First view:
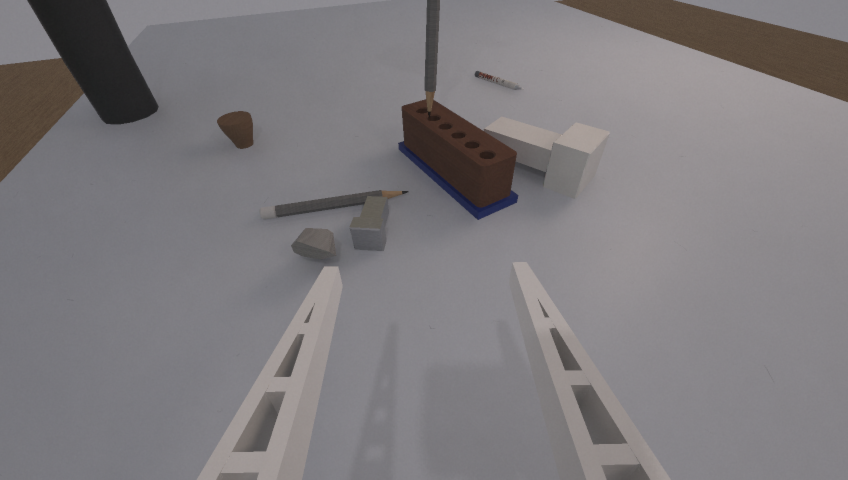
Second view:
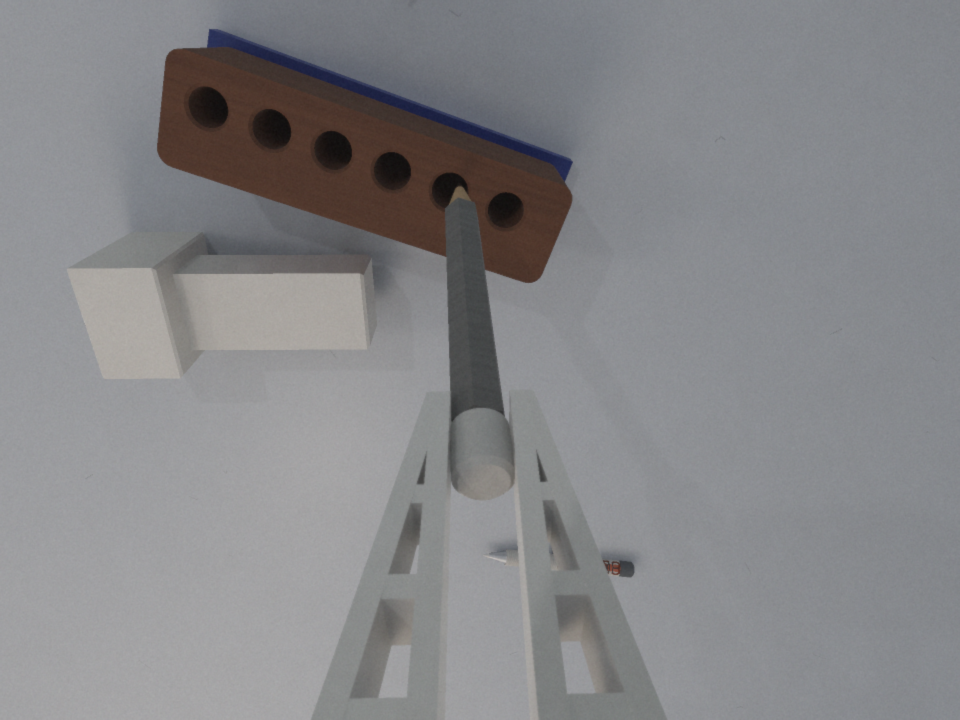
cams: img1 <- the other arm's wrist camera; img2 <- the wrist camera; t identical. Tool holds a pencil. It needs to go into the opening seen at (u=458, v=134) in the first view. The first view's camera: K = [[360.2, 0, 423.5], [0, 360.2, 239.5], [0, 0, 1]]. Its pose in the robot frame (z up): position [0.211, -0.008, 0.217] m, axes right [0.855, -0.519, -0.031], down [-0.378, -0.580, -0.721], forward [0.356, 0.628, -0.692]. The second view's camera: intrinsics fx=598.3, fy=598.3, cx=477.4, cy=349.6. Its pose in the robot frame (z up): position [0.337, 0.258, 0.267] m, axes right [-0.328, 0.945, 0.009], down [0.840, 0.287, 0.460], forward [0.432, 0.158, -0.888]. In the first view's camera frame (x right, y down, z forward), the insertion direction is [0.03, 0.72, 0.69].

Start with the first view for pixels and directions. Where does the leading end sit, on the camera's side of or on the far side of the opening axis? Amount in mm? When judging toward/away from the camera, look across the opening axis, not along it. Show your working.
The first view: leading end at [429, 117], opening at [458, 134]
The second view: leading end at [459, 184], opening at [332, 151]
Let g be the gap along the axis, d the offset away from the first view's camera, and s the offset to the right in the first view
s ≈ -26.0 mm
In the first view it looks 15.0 mm out along the axis: 0.89 g + 0.46 d + 0.02 s = 15.0
In the second view it looks 32.2 mm across the axis (down is positive): 1.0 d + 0.04 s = 32.2
Solving: g = 0.3 mm, d = 33.2 mm
Final answer: 33.2 mm to the far side
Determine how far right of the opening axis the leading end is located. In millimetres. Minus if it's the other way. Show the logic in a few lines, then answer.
Leading end at [429, 117], opening at [458, 134]
Gap along the axis ≈ 0.2 mm
Pushed straight in, it lands at [429, 117]
Its miss has a component of 28.9 px left
Scale that way ≈ 1.11 px/mm
Offset = 28.9 / 1.11 = 26.0 mm
Final answer: -26.0
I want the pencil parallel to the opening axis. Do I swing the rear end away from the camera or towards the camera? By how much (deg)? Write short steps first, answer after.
If it were straight, the pencil would be seen about 65° from end-on
It's seen about 73° from end-on
Its rear end leans 73 - 65 = 8° away from the camera, so its leading end points towards the camera
Final answer: 8 degrees towards
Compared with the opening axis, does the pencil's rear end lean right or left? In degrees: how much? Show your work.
Leading end at [429, 117]
50 mm back along its center line: [431, 58]
If it were straight, that would be at [427, 60]
The difference has a component of 3.2 px right
At about 1.18 px/mm, that's 3.2 / 1.18 = 2.7 mm
Its rear end leans asin(2.7 / 50) = 3° that way, so its leading end points left
Final answer: 3 degrees right
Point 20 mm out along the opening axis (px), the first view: [458, 112]
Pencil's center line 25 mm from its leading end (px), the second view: [461, 215]
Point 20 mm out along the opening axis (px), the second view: [318, 162]
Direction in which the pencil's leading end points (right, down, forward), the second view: [-0.06, -0.59, 0.81]
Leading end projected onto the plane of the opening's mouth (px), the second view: [459, 184]
